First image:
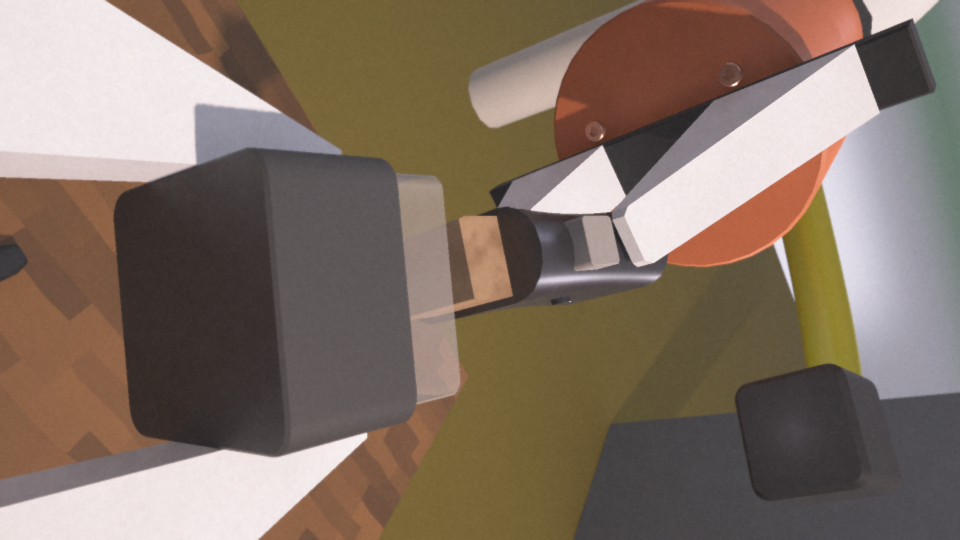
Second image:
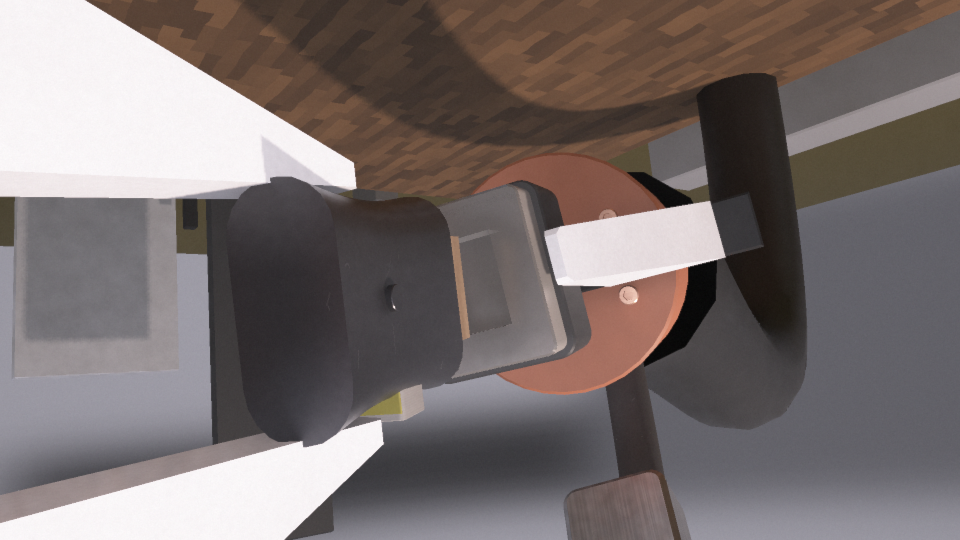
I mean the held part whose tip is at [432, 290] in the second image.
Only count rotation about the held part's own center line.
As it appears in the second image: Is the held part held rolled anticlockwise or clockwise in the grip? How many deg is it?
0 degrees
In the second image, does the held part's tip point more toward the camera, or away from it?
Away
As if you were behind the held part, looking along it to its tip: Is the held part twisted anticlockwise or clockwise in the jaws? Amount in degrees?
0 degrees
